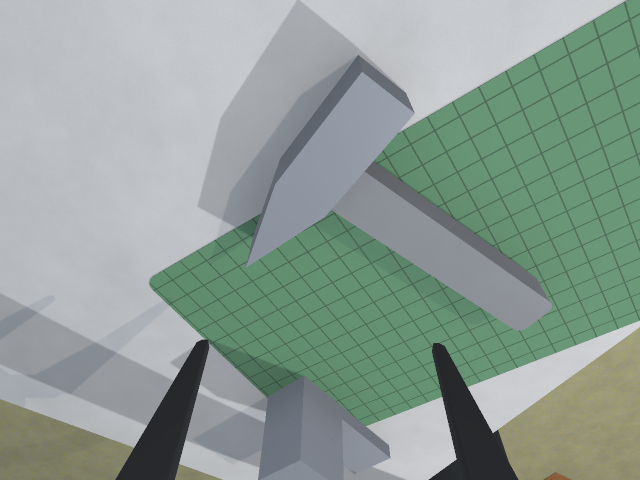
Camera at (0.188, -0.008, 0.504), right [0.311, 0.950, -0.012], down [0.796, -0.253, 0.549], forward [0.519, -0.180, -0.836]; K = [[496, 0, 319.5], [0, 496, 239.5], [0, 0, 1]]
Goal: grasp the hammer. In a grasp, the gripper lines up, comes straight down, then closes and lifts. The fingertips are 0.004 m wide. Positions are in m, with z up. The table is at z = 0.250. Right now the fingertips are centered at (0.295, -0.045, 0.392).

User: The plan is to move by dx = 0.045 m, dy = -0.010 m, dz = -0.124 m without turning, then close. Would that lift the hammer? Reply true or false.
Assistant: false

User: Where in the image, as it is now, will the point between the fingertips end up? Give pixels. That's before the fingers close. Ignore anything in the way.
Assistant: (330, 245)
